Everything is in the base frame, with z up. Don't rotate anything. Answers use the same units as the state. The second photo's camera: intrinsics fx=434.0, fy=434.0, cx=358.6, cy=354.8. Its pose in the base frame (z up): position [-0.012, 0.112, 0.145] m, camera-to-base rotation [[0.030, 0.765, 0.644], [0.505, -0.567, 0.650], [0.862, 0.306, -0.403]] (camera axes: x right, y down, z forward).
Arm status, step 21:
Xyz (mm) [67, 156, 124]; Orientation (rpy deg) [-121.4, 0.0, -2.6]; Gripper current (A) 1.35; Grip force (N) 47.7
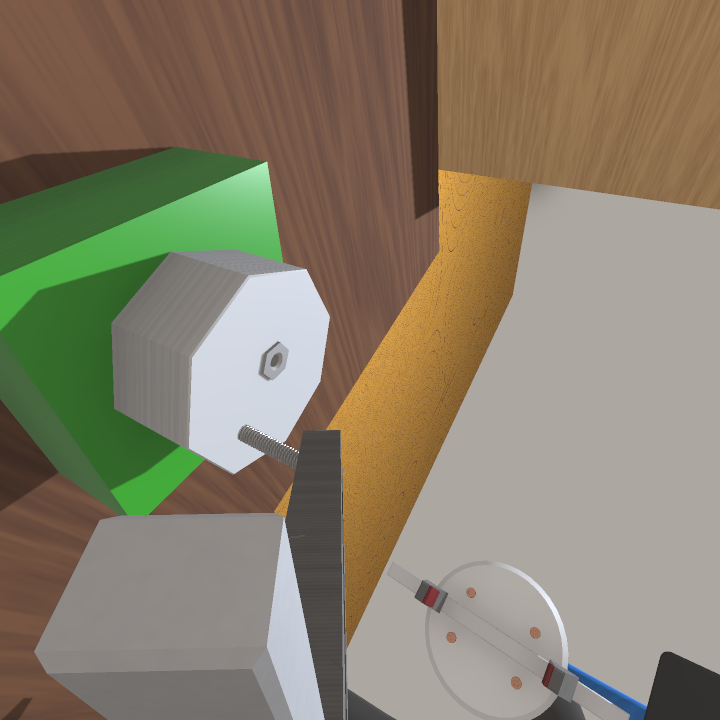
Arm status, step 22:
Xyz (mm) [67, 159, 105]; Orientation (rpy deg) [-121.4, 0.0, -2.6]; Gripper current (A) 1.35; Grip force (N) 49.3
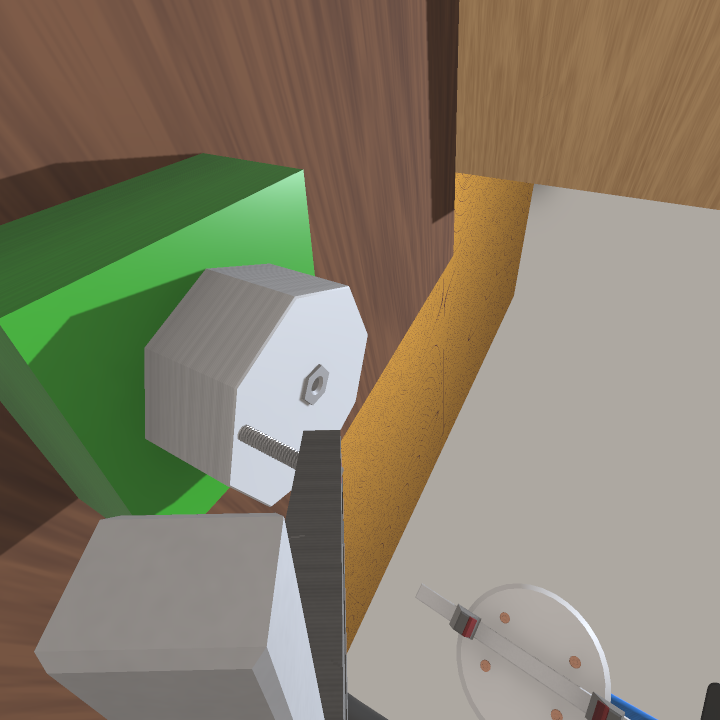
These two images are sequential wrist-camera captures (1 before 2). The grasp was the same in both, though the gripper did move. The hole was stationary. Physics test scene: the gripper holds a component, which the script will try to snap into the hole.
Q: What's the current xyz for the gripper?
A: [67, 159, 105]
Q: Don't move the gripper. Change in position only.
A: [0, 0, 0]
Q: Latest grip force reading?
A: 49.3 N
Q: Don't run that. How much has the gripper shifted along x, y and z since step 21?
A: [0, 3, -19]
